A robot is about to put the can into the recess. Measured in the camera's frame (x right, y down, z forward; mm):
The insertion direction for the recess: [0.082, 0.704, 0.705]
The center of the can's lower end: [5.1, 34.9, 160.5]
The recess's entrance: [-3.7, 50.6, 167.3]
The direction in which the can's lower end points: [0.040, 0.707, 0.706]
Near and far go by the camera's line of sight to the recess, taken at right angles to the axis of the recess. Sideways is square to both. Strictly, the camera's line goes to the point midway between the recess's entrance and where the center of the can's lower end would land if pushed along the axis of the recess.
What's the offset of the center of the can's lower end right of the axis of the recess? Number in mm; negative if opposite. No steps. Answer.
10.8
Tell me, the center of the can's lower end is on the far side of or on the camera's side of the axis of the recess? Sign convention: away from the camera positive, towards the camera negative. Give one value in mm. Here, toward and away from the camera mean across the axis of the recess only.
4.9
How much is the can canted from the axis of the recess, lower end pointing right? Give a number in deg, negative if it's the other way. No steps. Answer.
-2
